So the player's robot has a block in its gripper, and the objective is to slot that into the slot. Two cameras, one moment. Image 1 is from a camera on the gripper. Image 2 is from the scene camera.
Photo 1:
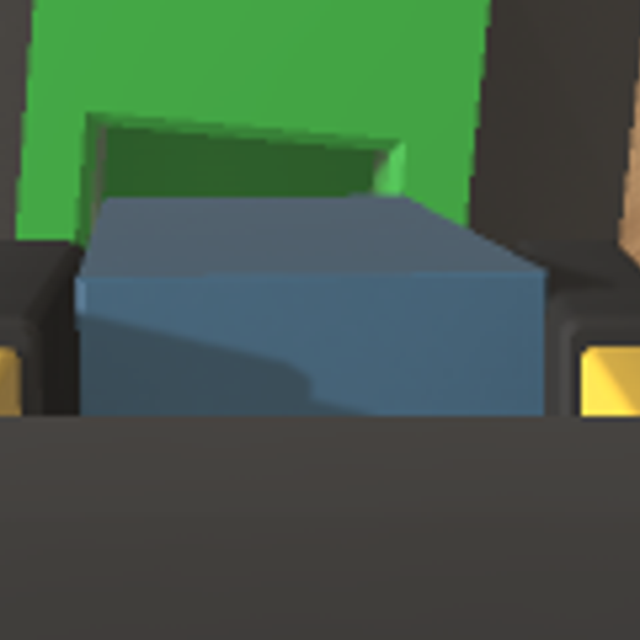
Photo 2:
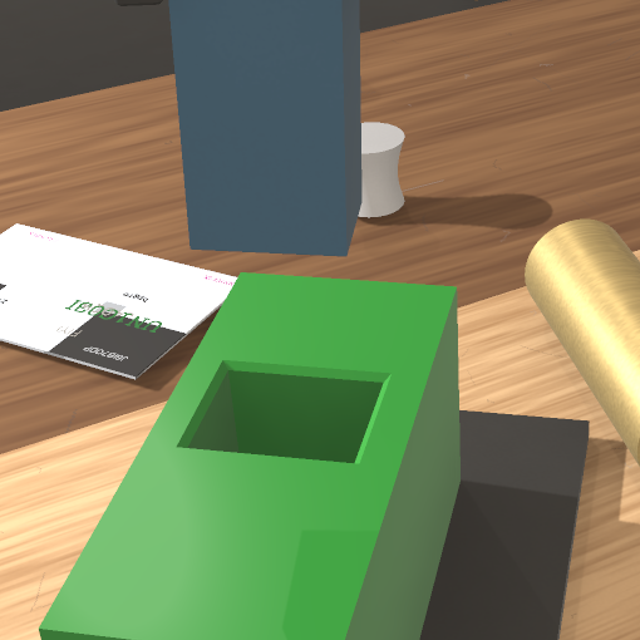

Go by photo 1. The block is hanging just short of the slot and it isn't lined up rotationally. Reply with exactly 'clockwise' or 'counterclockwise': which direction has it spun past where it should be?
counterclockwise

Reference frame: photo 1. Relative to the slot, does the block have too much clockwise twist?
No.

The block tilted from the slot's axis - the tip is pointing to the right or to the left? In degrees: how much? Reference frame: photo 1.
Left, 2°

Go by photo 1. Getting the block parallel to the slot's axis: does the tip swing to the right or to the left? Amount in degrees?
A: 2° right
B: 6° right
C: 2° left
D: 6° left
A
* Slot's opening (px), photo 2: [287, 409]
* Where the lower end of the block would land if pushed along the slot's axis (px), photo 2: [296, 408]
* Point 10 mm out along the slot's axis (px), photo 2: [282, 363]
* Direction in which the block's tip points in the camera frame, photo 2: [0.00, 0.84, 0.54]
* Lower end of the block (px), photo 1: [255, 315]
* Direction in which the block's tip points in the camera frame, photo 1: [-0.05, -0.09, 0.99]
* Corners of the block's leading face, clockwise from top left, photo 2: [216, 196], [362, 202], [347, 257], [190, 250]
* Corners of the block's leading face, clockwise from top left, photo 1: [103, 198], [404, 195], [404, 430], [107, 435]
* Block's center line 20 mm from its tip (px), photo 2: [273, 113]
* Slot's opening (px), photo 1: [233, 259]
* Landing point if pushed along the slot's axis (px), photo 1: [250, 257]

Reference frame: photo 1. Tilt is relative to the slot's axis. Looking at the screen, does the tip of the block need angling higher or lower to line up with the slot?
Higher

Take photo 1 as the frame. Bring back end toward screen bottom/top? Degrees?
Toward screen bottom, 2°
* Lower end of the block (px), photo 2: [278, 225]
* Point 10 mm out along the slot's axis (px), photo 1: [234, 273]

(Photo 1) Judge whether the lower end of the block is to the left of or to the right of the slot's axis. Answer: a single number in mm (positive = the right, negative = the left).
+1.7

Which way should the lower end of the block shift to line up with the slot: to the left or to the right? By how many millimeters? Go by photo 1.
Left, 1.7 mm
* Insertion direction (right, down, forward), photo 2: [0.04, 0.83, 0.56]
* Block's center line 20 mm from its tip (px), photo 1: [268, 348]

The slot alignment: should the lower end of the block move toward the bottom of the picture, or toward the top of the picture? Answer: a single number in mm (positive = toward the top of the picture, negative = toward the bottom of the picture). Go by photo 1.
-0.3

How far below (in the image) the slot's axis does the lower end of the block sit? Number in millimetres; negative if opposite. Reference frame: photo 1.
-0.3
